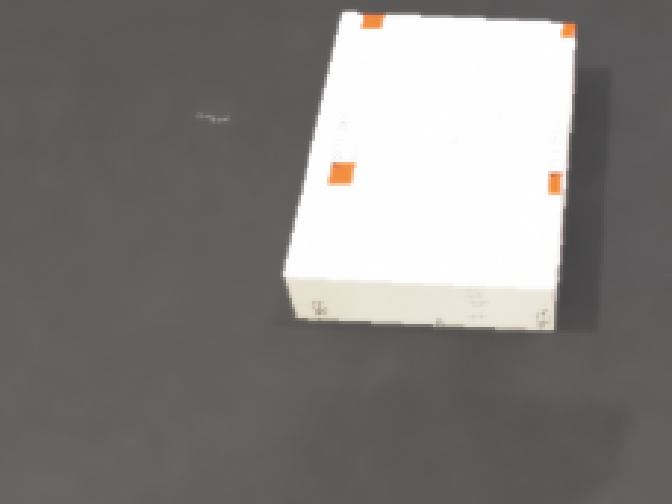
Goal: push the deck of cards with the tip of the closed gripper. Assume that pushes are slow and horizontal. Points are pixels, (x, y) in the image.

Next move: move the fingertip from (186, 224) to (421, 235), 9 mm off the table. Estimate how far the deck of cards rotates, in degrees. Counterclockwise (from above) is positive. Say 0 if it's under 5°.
24
